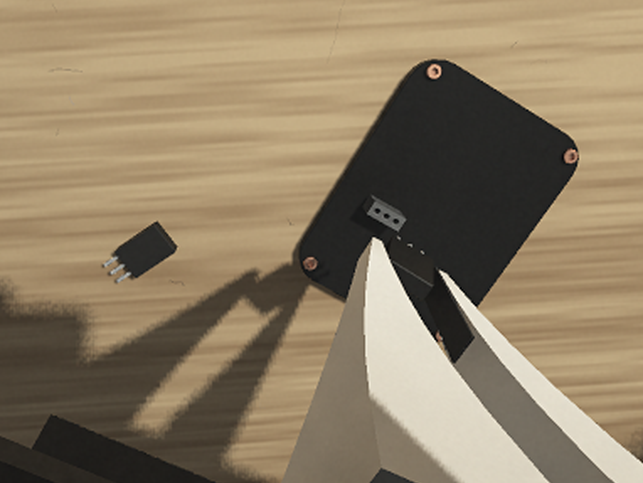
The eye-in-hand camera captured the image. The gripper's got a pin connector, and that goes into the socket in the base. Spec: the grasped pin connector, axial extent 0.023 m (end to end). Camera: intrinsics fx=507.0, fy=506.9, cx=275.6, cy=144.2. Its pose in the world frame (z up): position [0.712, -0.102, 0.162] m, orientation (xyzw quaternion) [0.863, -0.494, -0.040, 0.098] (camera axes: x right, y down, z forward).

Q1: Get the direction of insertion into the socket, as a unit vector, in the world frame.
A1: [0.00, 0.00, -1.00]
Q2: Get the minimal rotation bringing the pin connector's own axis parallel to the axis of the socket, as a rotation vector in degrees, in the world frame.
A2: [18, 6, 0]
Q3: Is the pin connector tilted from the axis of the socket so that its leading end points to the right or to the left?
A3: Right
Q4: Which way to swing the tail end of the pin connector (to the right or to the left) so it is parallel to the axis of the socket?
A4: Right
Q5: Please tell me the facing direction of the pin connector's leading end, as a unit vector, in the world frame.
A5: [0.11, -0.31, -0.95]
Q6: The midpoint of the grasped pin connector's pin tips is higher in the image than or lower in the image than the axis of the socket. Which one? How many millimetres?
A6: 1.2 mm higher
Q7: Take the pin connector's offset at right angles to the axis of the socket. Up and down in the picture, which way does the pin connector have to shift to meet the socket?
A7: Down
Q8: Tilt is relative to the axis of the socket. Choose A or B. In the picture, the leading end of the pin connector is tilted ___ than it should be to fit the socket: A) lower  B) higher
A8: A
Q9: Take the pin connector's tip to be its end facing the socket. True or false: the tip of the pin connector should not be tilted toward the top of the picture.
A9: False
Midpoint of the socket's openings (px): [386, 216]
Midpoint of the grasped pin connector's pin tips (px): [409, 246]
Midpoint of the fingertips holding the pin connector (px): [401, 264]
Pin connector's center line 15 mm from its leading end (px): [406, 266]
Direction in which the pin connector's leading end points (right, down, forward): [0.29, -0.14, 0.95]
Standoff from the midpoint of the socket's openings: 25.8 mm
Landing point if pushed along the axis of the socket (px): [386, 213]
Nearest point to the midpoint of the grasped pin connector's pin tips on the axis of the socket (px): [410, 250]
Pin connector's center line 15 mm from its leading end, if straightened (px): [427, 271]
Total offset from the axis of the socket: 1.2 mm
